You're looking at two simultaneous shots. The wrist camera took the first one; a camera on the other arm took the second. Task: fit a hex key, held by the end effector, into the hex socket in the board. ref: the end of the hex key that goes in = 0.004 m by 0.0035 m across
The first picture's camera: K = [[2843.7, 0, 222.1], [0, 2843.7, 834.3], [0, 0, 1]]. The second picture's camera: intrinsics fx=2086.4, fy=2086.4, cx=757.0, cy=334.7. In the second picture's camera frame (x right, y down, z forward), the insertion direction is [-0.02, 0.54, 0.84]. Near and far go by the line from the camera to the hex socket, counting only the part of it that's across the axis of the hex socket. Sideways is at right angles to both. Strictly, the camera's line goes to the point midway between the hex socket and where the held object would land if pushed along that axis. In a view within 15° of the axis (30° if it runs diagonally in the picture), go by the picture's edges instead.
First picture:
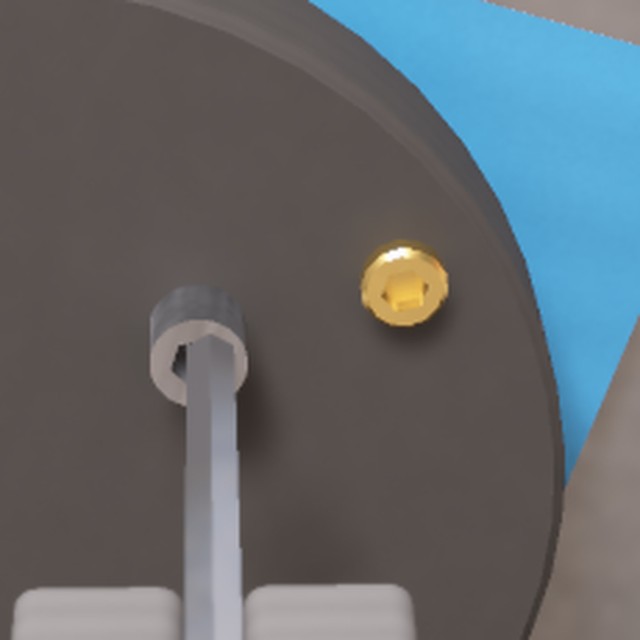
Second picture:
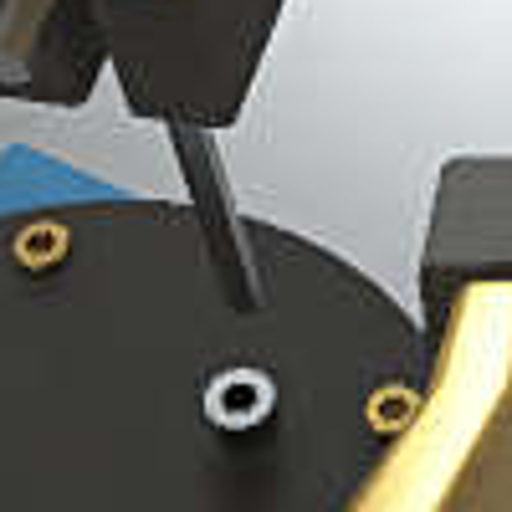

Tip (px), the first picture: (210, 356)
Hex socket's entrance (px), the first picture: (198, 364)
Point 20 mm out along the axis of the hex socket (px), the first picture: (202, 501)
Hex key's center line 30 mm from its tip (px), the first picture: (213, 575)
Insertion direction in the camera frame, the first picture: [-0.02, -0.61, 0.79]
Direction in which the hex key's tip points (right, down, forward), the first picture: [-0.01, -0.60, 0.80]
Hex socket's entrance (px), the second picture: (239, 398)
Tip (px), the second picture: (246, 302)
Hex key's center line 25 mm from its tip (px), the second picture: (198, 156)
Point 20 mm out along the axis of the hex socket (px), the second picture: (202, 297)
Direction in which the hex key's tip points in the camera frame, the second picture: [-0.02, 0.55, 0.83]
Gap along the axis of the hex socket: 10.2 mm
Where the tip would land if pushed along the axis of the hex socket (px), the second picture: (262, 352)
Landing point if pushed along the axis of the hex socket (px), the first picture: (208, 291)

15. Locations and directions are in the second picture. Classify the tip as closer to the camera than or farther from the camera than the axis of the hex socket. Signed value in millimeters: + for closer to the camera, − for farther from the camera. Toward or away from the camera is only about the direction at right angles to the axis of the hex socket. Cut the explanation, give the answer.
-4.7

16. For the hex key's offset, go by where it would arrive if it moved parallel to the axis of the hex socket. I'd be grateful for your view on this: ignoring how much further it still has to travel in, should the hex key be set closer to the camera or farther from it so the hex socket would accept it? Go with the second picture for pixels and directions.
closer

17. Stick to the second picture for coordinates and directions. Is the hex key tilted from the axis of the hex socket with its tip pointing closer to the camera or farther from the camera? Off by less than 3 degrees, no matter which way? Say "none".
none

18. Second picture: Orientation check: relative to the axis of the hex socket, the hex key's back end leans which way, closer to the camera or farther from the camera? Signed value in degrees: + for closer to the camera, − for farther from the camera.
-1

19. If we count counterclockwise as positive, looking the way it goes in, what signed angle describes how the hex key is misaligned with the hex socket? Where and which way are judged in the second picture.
17°

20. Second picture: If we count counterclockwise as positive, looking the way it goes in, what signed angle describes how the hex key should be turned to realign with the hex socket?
-17°
